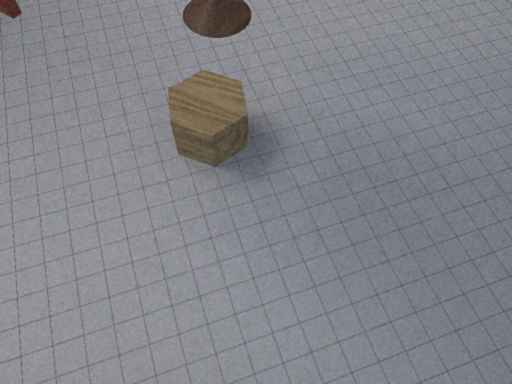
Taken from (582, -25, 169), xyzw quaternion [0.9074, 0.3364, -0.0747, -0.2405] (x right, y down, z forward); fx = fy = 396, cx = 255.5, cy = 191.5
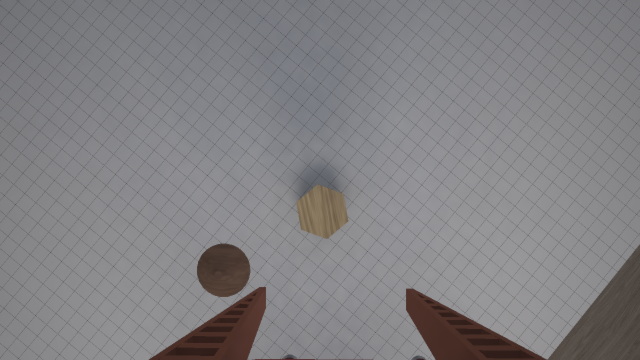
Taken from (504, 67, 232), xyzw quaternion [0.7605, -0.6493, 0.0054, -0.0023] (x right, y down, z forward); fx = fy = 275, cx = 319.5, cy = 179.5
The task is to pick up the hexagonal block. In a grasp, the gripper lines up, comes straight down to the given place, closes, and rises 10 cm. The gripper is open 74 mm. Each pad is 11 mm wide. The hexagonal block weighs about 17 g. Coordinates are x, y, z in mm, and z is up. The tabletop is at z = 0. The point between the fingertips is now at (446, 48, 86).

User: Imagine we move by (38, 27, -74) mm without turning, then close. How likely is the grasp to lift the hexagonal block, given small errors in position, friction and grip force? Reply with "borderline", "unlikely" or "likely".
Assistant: likely

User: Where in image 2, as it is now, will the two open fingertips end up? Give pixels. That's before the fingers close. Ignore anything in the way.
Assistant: (258, 206) and (351, 207)

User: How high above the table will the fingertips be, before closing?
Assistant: 12 mm

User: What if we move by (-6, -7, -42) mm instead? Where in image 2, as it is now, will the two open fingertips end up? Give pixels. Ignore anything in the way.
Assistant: (286, 281) and (395, 282)

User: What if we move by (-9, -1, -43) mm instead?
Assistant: (277, 284) and (385, 285)

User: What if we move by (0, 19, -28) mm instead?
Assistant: (245, 274) and (362, 275)

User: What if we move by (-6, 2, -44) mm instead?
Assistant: (273, 279) and (380, 280)
